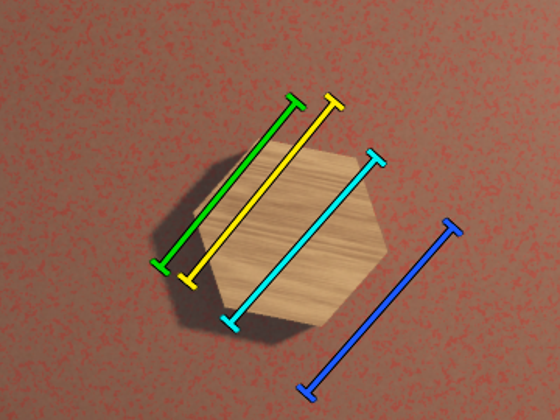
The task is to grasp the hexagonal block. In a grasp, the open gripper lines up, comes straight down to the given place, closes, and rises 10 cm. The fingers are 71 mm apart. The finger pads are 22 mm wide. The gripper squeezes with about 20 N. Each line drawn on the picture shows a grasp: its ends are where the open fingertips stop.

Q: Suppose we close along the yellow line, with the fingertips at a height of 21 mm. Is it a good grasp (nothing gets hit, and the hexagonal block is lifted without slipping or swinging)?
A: No.
